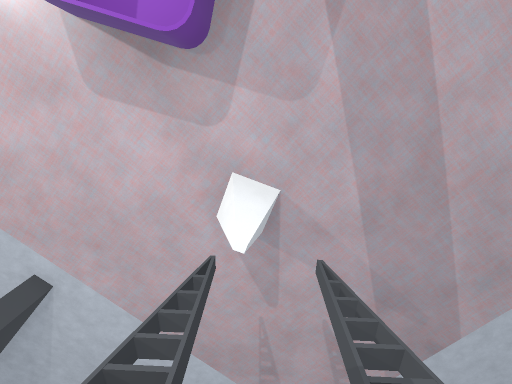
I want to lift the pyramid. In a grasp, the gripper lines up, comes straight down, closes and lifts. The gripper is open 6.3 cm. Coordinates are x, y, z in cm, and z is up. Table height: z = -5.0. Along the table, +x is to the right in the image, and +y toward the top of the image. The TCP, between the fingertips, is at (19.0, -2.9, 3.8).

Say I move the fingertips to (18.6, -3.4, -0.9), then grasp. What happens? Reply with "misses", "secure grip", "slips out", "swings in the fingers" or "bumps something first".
secure grip

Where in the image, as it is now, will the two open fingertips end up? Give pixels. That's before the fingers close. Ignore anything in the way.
(221, 233) and (297, 236)

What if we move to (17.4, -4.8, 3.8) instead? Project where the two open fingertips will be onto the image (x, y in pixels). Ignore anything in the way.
(192, 287) and (288, 291)

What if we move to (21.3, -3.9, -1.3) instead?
(254, 237) and (329, 240)
